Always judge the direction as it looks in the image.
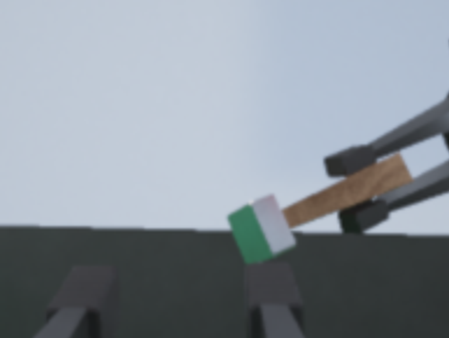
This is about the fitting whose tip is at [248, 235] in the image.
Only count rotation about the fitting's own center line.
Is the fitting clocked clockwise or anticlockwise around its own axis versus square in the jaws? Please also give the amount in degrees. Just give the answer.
Anticlockwise, 17°
